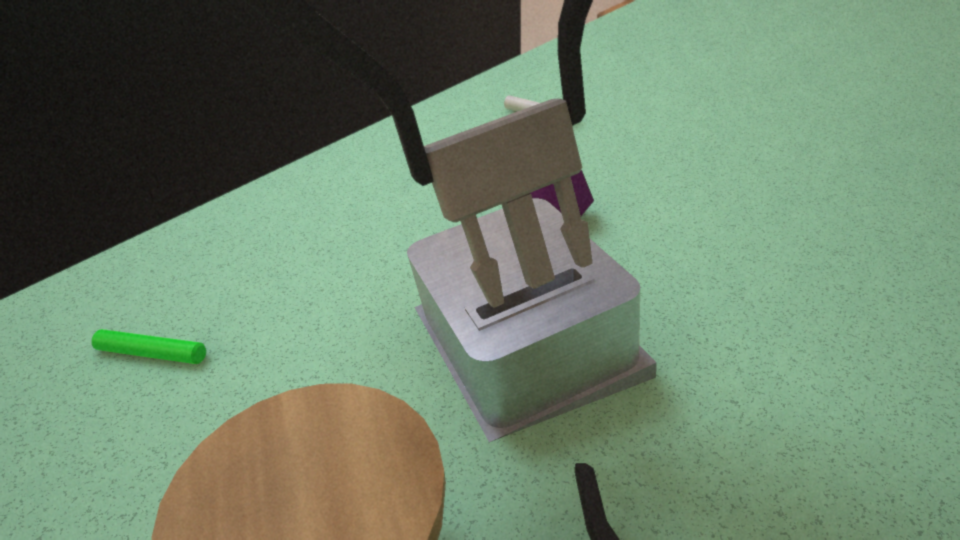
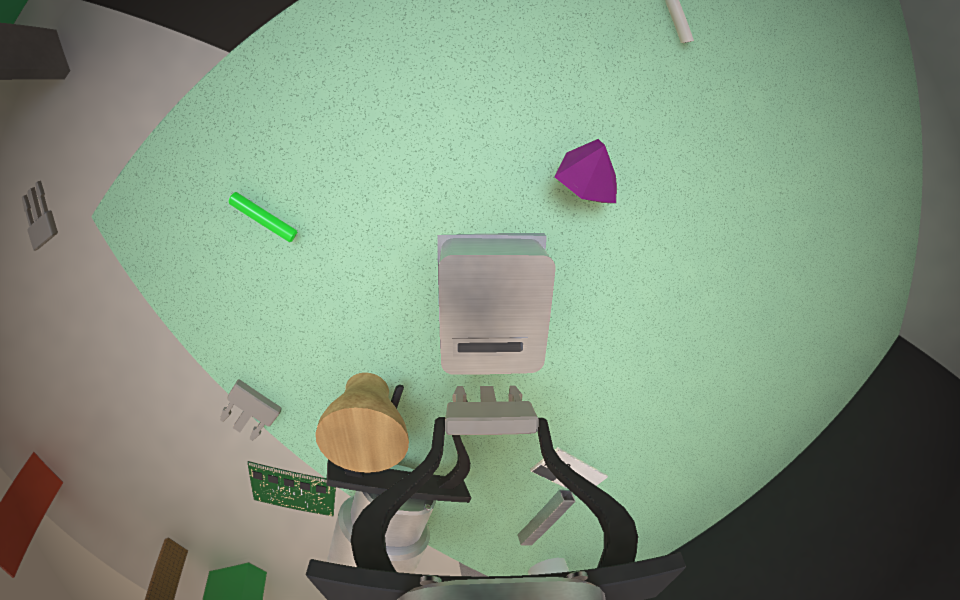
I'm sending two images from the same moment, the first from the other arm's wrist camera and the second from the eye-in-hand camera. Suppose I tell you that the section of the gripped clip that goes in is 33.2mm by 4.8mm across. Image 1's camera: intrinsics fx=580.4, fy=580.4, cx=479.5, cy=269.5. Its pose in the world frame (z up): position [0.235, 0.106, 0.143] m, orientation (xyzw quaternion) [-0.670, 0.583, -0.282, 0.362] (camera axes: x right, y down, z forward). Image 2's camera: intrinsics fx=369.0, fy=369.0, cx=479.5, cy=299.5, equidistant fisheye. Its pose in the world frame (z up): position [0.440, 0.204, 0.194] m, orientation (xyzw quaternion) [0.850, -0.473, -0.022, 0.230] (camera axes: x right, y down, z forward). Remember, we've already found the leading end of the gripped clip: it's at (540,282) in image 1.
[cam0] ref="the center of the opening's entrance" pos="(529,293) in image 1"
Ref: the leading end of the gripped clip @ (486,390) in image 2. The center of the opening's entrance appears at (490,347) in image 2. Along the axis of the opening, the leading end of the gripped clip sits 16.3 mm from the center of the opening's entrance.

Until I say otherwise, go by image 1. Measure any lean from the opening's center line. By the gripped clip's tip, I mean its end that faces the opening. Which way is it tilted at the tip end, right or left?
right
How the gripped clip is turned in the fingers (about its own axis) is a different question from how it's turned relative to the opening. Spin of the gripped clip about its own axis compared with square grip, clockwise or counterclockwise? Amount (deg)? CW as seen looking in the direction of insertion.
1° counterclockwise
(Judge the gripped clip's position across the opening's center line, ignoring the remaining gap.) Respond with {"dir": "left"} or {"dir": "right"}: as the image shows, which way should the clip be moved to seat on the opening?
{"dir": "left"}
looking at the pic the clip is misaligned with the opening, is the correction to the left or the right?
to the left
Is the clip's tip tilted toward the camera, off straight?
Yes.
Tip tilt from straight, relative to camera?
17° toward the camera.
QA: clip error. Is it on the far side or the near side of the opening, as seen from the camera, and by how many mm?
Near side, 15.3 mm
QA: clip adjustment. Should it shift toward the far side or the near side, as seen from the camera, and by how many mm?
Far side, 15.3 mm
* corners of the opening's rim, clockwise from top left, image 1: (474,308), (573,267), (583,277), (482,320)
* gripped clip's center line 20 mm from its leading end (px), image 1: (520,213)
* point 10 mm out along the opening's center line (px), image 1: (526,267)
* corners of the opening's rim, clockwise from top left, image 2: (457,342), (523,341), (522,351), (457,352)
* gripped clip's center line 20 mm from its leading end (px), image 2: (488,405)
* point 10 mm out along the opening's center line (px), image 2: (492,358)
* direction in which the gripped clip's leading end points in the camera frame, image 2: [-0.04, -0.10, 0.99]
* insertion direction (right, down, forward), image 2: [-0.06, -0.41, 0.91]
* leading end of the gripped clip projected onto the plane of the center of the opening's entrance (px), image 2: (484,371)
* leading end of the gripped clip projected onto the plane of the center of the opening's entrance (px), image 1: (546,326)
